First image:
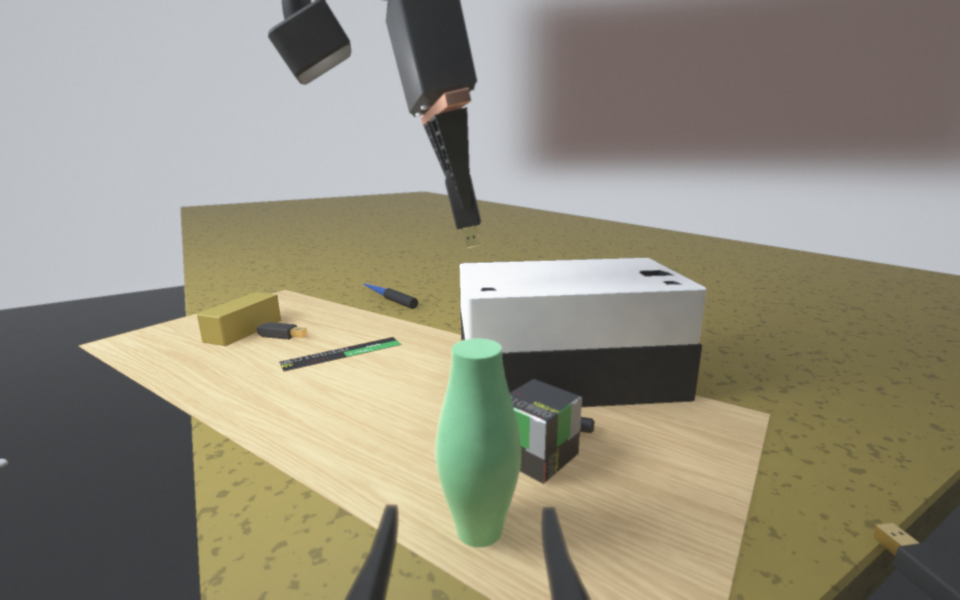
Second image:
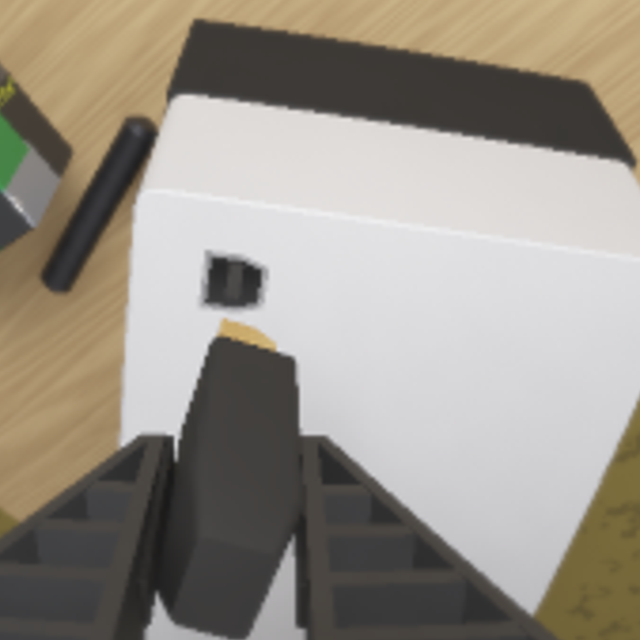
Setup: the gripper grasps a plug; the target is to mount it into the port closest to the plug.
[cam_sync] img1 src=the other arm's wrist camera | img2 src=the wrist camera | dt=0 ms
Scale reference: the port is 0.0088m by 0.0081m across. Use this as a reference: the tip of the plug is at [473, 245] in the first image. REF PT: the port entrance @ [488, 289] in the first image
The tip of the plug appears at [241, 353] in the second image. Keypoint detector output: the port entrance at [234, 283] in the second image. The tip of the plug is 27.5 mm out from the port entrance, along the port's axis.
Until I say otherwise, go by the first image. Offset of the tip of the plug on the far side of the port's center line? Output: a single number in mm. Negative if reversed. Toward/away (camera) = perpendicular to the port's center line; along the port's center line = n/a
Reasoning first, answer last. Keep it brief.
The first image: tip at [473, 245], port at [488, 289]
The second image: tip at [241, 353], port at [234, 283]
Let g be the gap along the axis, d the offset away from the first image's camera, and s the offset to the right in the first image
s ≈ -8.5 mm
In the first image it looks 26.7 mm out along the axis: 0.96 g + 0.28 d = 26.7
In the second image it looks 2.0 mm across the axis (right is positive): 1.0 d - 0.09 s = 2.0
Solving: g = 27.5 mm, d = 1.2 mm
Answer: +1.2
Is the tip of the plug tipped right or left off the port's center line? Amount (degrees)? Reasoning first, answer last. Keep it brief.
Tip at [473, 245]
20 mm back along its center line: [466, 212]
If it were straight, that would be at [473, 212]
The difference has a component of 7.2 px left
At about 1.69 px/mm, that's 7.2 / 1.69 = 4.3 mm
Its rear end leans asin(4.3 / 20) = 12° that way, so its tip points right
Answer: right, 12°
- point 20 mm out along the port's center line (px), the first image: [487, 257]
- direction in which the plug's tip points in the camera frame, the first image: [0.23, 0.93, 0.30]
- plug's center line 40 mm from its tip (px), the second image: [226, 547]
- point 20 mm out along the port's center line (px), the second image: [222, 365]
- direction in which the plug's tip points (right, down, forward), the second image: [-0.01, -0.31, 0.95]
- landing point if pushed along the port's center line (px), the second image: [254, 239]
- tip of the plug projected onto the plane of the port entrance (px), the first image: [474, 288]
